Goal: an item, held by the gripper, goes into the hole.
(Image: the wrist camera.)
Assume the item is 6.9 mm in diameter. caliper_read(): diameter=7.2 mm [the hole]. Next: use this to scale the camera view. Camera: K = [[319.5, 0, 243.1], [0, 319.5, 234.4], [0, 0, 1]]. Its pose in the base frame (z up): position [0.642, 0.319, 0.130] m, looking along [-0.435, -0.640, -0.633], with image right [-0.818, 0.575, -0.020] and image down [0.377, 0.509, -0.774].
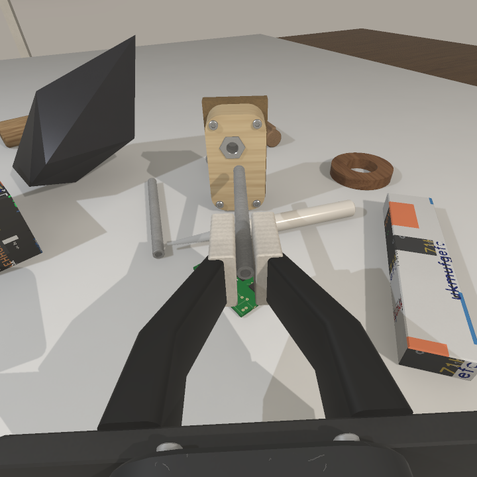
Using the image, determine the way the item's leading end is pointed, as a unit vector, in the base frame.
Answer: [-0.54, -0.84, -0.04]

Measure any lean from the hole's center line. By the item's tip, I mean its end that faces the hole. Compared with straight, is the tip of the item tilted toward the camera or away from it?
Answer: The tip is tilted 2° away from the camera.

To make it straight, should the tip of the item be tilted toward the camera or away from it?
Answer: The tip should be tilted 2° toward the camera.

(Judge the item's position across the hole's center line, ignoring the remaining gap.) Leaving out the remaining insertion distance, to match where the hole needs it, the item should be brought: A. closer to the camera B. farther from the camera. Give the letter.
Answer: A

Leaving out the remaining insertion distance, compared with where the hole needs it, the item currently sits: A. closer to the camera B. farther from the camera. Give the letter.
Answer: B

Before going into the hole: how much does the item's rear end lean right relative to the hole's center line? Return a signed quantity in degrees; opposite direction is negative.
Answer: +1

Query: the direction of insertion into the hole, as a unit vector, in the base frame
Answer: [-0.56, -0.83, 0.00]

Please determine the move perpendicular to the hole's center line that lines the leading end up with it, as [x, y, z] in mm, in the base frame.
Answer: [3.0, -2.0, 9.8]

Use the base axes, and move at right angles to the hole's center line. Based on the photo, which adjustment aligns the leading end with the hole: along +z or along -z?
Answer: +z

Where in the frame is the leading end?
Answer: (239, 170)

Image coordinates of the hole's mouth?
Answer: (232, 148)

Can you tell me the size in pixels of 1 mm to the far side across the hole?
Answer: 1.6

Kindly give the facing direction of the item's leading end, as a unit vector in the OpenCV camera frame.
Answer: [-0.04, -0.60, 0.80]

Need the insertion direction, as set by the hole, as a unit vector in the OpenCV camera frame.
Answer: [-0.02, -0.63, 0.77]

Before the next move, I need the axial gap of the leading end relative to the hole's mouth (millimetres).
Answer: 10 mm

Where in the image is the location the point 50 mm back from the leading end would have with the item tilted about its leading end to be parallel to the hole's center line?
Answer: (240, 220)

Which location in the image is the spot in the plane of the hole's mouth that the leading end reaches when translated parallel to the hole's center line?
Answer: (238, 163)

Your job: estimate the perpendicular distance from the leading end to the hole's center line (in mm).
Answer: 10 mm
